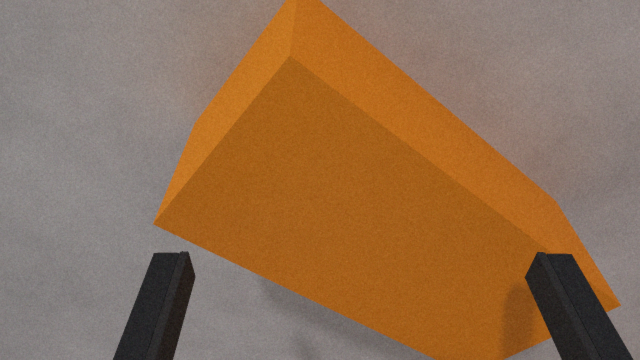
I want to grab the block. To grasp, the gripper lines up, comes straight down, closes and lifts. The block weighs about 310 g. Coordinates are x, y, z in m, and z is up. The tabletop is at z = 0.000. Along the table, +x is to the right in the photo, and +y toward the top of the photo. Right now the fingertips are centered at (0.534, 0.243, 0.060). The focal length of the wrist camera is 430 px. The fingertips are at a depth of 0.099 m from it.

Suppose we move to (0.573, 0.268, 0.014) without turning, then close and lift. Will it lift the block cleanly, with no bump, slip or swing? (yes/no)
no

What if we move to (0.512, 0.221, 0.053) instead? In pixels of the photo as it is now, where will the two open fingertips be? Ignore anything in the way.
(132, 296) and (416, 296)

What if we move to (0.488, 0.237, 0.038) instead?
(47, 216) and (328, 217)
